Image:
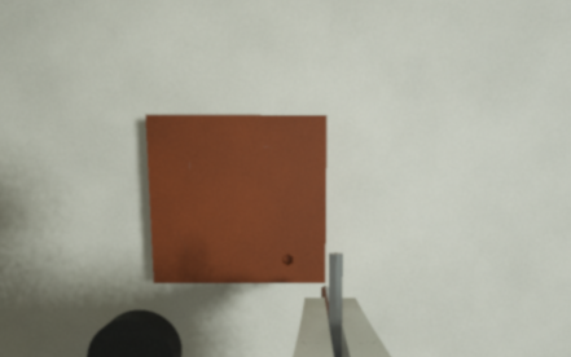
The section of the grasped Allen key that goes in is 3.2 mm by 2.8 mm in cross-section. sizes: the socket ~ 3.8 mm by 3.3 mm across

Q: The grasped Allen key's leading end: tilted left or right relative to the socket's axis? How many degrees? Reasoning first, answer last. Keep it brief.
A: Leading end at [325, 290]
50 mm back along its center line: [332, 338]
If it were straight, that would be at [332, 339]
The difference has a component of 0.0 px left
At about 4.41 px/mm, that's 0.0 / 4.41 = 0.0 mm
Its rear end leans asin(0.0 / 50) = 0° that way
Final answer: 0°

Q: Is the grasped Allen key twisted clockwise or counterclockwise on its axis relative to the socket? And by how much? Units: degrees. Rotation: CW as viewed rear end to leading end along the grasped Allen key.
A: Unclear from this view: probably between 25° clockwise and 10° counterclockwise. A closer look or another angle would help.

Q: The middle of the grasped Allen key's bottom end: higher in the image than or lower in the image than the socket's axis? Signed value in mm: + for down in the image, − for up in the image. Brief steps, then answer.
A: Leading end at [325, 290], socket at [287, 259]
Gap along the axis ≈ 27.3 mm
Pushed straight in, it lands at [322, 273]
Its miss has a component of 13.3 px down in the image
Scale that way ≈ 2.69 px/mm
Offset = 13.3 / 2.69 = 4.9 mm
Final answer: +4.9

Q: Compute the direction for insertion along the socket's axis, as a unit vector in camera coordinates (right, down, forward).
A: [-0.01, -0.18, 0.98]

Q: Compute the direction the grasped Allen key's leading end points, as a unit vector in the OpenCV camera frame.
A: [-0.01, -0.17, 0.98]
